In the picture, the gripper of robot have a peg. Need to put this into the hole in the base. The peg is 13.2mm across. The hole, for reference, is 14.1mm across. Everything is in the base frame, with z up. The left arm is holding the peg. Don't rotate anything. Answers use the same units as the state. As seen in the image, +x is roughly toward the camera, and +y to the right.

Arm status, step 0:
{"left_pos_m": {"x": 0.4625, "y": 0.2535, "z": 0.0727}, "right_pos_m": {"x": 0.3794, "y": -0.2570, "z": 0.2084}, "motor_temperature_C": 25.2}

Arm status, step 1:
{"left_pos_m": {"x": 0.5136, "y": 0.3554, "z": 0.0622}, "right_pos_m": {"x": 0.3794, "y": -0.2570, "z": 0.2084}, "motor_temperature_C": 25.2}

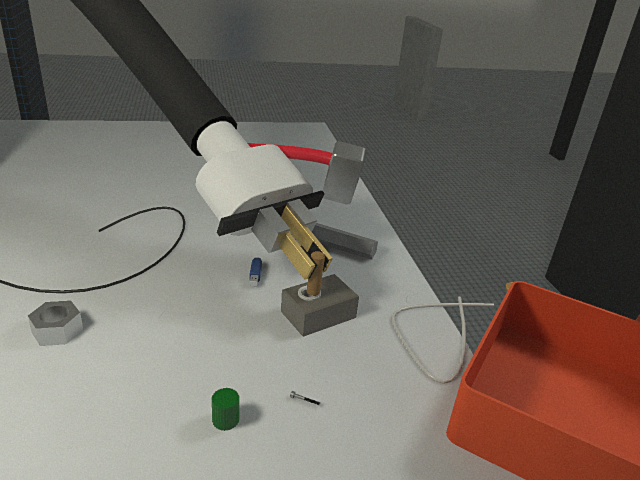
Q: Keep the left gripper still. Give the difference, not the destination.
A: {"x": 0.0000, "y": 0.0000, "z": 0.0000}

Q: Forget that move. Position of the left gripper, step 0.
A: {"x": 0.4625, "y": 0.2535, "z": 0.0727}
